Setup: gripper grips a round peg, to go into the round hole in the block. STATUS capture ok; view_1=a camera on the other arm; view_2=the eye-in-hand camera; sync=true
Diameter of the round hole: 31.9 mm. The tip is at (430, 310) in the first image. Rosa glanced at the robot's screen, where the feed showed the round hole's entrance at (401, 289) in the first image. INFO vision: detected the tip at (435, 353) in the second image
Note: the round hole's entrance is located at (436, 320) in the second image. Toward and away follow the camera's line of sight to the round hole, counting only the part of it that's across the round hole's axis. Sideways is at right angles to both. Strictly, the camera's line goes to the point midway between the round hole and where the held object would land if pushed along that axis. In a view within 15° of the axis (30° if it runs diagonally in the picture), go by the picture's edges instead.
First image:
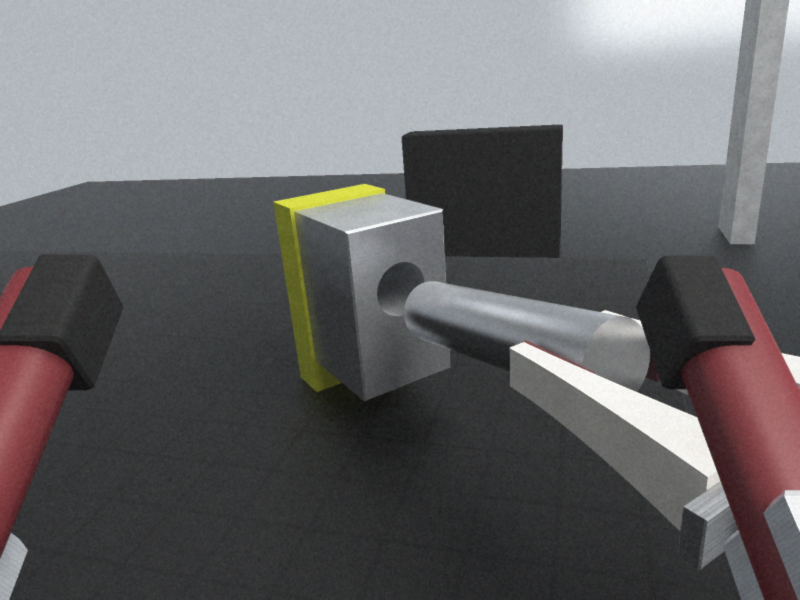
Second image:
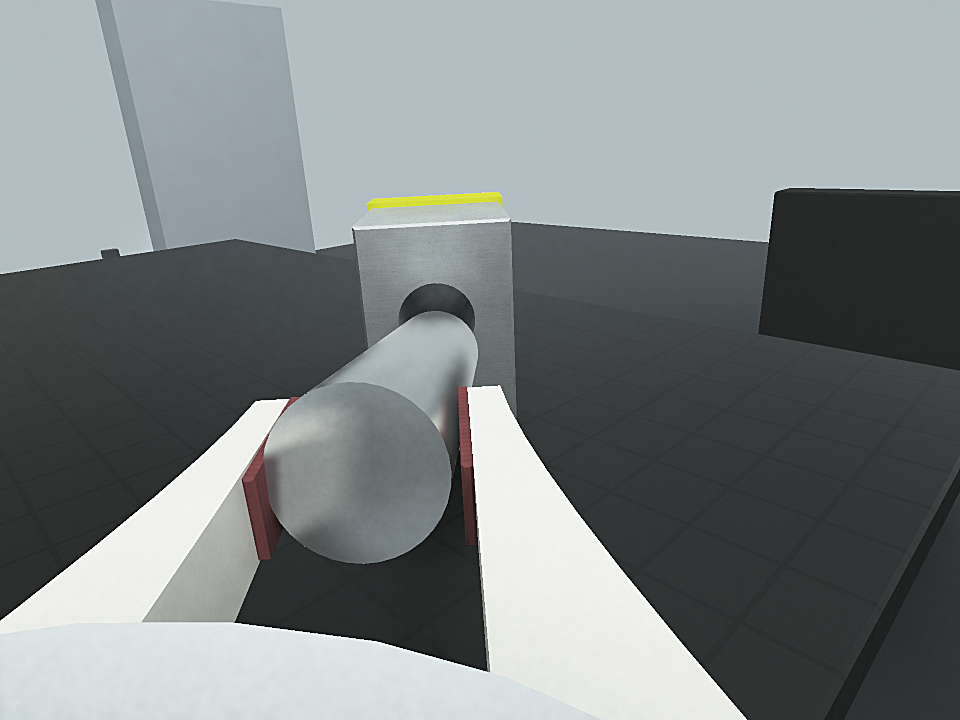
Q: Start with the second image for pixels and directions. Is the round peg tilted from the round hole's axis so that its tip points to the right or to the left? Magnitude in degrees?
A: Right, 5°
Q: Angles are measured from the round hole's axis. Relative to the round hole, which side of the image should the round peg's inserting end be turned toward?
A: Left
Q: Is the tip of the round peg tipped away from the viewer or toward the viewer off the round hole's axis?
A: Away
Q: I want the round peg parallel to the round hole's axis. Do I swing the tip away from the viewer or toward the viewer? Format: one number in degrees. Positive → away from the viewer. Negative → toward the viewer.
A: -10
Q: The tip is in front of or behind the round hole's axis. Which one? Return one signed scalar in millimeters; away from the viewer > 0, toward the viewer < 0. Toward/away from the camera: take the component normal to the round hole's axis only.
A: 4.2
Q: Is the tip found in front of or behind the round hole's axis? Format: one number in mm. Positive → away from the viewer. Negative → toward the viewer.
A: 4.2
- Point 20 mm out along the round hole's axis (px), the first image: (421, 298)
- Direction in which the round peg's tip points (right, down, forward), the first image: [-0.45, -0.12, 0.89]
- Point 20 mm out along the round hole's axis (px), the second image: (436, 335)
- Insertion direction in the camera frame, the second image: [-0.05, -0.35, 0.94]
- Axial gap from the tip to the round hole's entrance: 28.7 mm
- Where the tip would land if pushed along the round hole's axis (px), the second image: (437, 330)
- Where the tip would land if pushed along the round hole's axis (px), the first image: (401, 296)
